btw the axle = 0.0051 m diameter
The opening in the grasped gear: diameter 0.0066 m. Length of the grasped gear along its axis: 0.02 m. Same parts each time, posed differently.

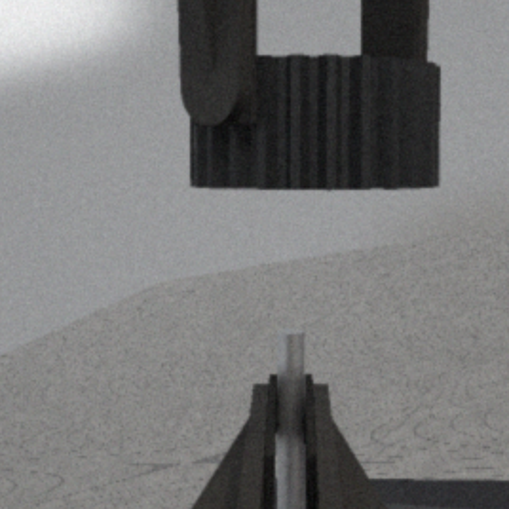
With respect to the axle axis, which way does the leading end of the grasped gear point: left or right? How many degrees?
0°
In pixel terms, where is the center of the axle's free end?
(290, 331)

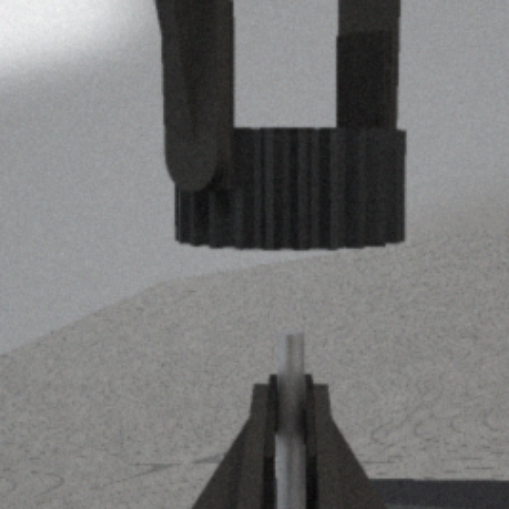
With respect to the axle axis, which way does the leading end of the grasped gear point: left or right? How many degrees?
0°
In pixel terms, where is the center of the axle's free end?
(290, 331)

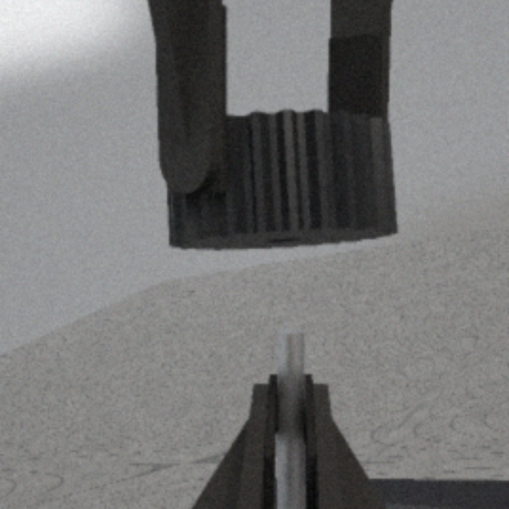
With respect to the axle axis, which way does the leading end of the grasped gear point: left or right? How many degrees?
right, 3°
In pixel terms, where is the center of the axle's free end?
(290, 331)

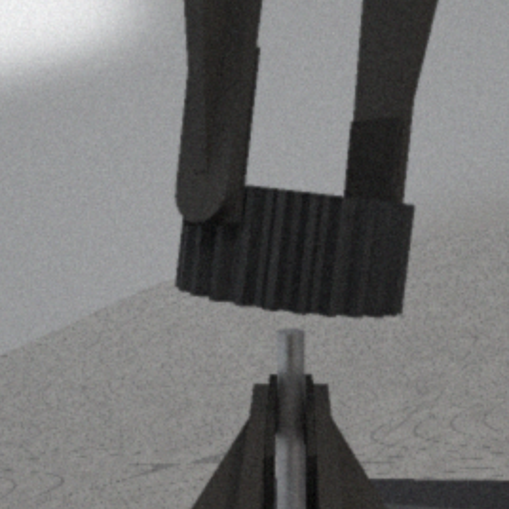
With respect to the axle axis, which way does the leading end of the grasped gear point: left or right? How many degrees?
left, 7°
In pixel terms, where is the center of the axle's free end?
(290, 331)

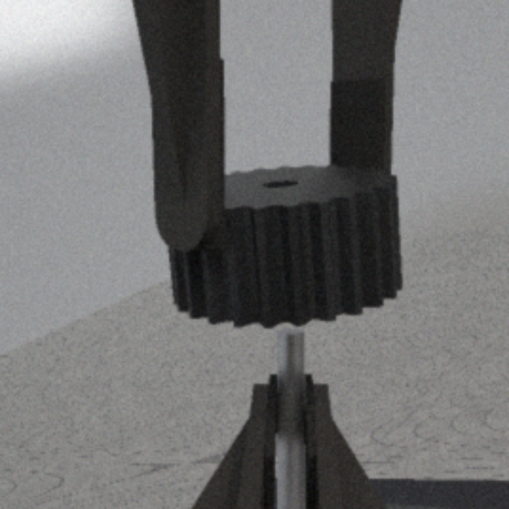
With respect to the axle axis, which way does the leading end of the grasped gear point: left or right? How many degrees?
right, 4°
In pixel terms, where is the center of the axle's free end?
(290, 331)

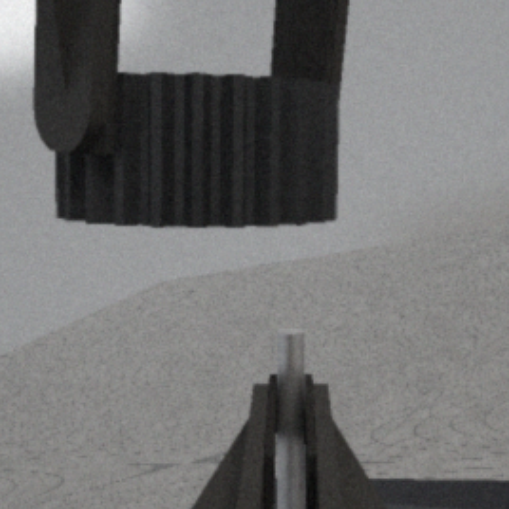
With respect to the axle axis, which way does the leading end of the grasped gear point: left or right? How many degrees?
left, 1°
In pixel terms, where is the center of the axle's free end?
(290, 331)

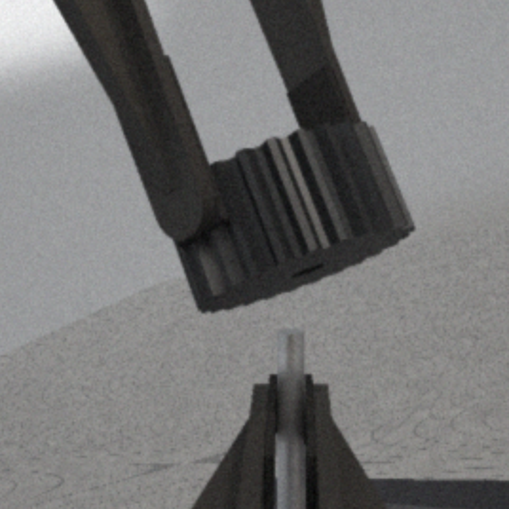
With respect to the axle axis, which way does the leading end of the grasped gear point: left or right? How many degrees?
right, 21°
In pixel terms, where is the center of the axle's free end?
(290, 331)

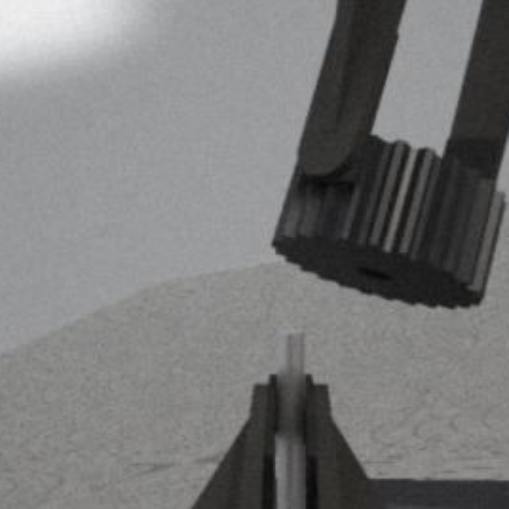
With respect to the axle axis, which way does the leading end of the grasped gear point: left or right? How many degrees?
left, 15°
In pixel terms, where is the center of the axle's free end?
(290, 331)
